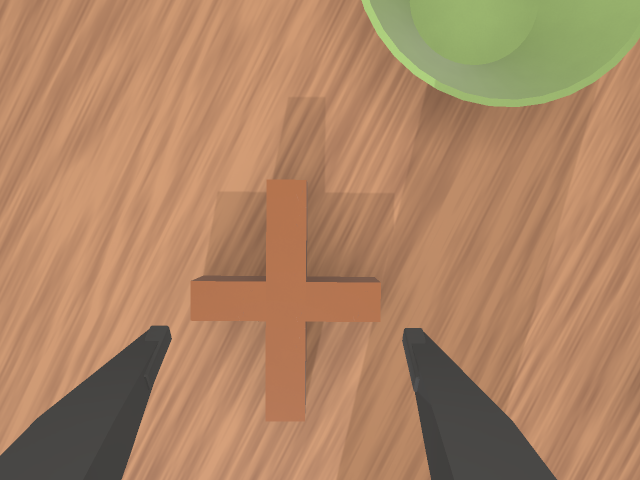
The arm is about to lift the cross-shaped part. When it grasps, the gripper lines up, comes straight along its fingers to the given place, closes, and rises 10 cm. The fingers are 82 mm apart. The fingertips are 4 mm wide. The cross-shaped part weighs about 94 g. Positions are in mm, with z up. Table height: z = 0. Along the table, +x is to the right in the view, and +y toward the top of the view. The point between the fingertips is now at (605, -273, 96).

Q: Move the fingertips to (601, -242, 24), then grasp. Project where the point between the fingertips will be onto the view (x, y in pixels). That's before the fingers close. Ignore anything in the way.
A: (289, 239)

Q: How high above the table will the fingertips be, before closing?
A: 24 mm

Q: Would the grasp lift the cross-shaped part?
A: Yes.
